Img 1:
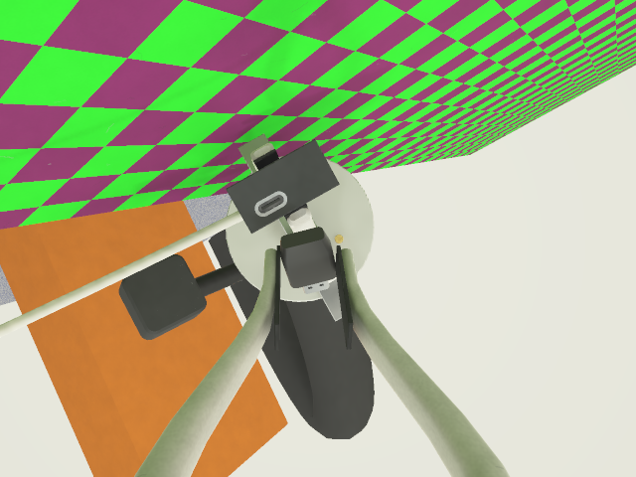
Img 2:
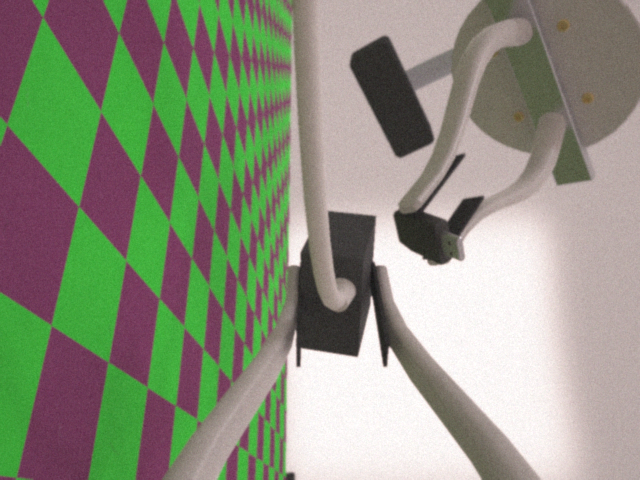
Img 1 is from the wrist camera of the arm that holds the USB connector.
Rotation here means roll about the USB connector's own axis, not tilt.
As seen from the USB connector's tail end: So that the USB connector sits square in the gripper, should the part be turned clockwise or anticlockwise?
clockwise
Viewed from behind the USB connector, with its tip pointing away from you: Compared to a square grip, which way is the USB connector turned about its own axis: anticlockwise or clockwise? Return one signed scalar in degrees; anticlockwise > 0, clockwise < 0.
10
